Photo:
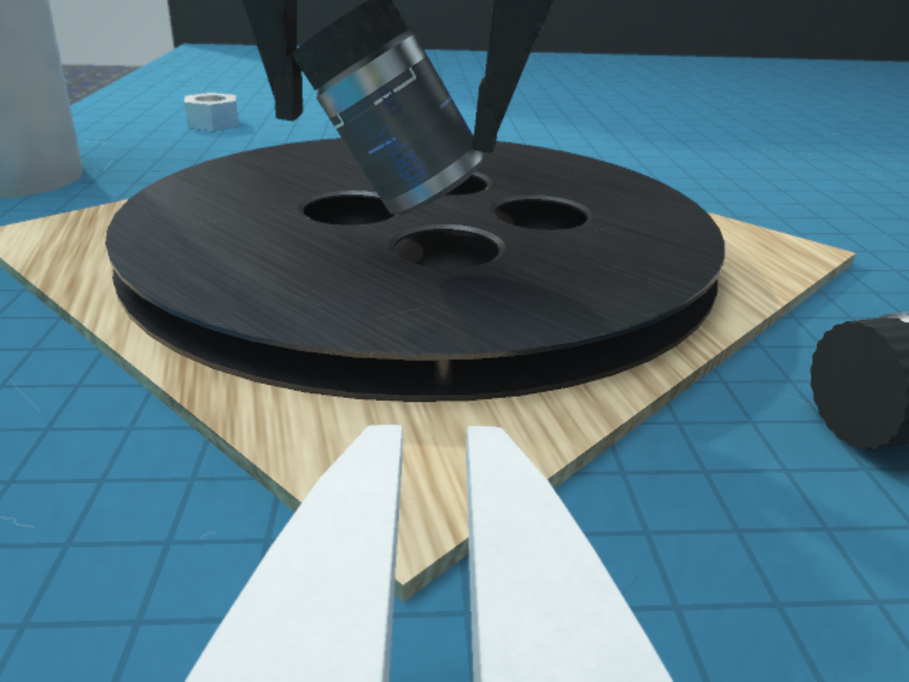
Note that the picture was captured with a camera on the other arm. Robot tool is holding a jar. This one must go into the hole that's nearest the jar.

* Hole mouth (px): (447, 244)
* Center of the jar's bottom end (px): (439, 187)
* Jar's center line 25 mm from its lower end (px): (397, 119)
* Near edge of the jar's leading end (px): (436, 200)
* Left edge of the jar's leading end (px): (398, 212)
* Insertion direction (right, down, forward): [-0.03, 0.88, 0.48]
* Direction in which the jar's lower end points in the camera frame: [0.51, 0.79, 0.34]

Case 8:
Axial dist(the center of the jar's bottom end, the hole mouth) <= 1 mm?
No
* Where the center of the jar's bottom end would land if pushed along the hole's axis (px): (437, 261)
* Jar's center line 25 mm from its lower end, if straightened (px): (440, 109)

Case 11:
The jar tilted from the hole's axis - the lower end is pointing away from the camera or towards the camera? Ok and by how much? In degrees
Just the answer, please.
5.8° towards

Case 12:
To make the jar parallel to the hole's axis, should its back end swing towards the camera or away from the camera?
Towards

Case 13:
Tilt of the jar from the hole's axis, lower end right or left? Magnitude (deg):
32.7° right

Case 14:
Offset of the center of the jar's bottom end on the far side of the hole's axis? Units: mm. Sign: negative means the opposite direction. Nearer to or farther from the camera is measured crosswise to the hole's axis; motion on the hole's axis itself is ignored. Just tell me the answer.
-15.0

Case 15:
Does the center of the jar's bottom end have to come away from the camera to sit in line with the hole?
Yes

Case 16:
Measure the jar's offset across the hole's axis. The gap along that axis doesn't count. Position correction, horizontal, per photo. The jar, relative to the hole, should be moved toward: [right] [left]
Right

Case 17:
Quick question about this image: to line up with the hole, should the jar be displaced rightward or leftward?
It should be displaced rightward.
